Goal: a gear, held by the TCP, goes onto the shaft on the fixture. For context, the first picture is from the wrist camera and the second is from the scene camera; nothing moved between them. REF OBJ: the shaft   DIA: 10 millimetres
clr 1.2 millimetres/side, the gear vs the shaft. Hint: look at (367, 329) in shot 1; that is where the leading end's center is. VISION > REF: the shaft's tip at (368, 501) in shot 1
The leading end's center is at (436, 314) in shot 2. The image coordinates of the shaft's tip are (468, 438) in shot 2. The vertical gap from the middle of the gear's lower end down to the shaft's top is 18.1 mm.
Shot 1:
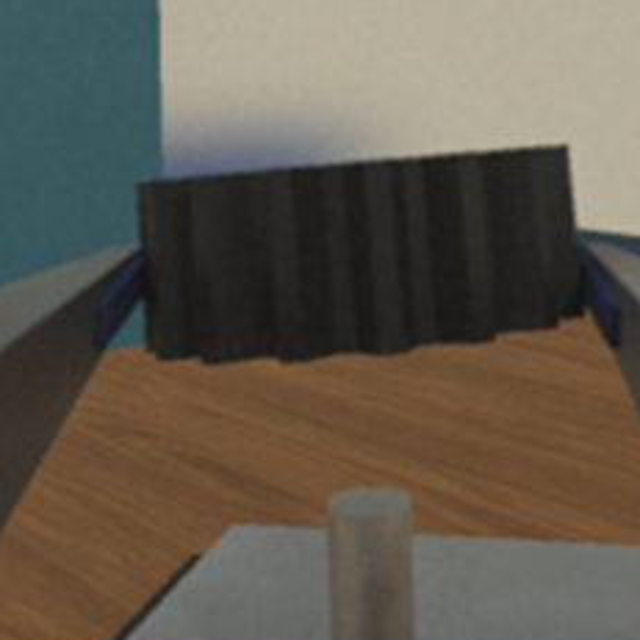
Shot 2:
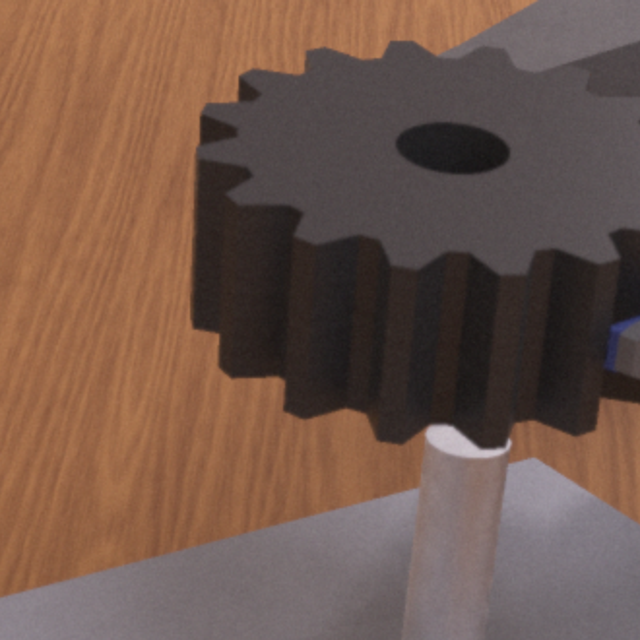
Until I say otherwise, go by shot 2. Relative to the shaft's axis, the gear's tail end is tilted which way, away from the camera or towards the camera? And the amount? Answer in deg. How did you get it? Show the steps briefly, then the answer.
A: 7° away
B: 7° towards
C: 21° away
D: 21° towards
If it were straight, the gear would be seen about 67° from end-on
It's seen about 60° from end-on
Its tail end leans 67 - 60 = 7° towards the camera, so its leading end points away from the camera
=> B

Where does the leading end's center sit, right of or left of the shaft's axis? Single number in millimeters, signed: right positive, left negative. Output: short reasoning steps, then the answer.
Leading end at (436, 314), shaft at (468, 438)
Gap along the axis ≈ 18.1 mm
Pushed straight on, it lands at (419, 459)
Its miss has a component of 45.7 px left
Scale that way ≈ 8.64 px/mm
Offset = 45.7 / 8.64 = 5.3 mm
=> -5.3

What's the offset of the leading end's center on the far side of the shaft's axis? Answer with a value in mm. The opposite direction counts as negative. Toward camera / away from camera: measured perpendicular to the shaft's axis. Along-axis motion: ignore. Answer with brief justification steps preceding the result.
Shot 2: leading end at (436, 314), shaft at (468, 438)
Shot 1: leading end at (367, 329), shaft at (368, 501)
Let g be the gap along the axis, d the offset away from shot 2's camera, and s the offset to the right in shot 2
s ≈ -5.3 mm
In shot 2 it looks 13.3 mm out along the axis: 0.9 g + 0.43 d = 13.3
In shot 1 it looks 20.0 mm out along the axis: 0.95 g - 0.27 d - 0.18 s = 20.0
Solving: g = 18.1 mm, d = -6.9 mm
=> -6.9
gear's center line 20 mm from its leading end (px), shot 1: (354, 168)
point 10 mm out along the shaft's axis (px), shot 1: (366, 415)
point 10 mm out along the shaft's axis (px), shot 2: (478, 360)
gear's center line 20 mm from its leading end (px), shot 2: (452, 152)
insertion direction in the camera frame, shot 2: [-0.12, 0.89, 0.44]
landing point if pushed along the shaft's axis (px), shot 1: (371, 476)

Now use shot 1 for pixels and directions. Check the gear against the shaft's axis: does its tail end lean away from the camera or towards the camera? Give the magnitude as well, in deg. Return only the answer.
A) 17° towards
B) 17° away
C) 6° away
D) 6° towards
C

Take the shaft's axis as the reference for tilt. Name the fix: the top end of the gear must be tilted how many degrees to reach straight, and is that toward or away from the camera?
6 degrees toward the camera
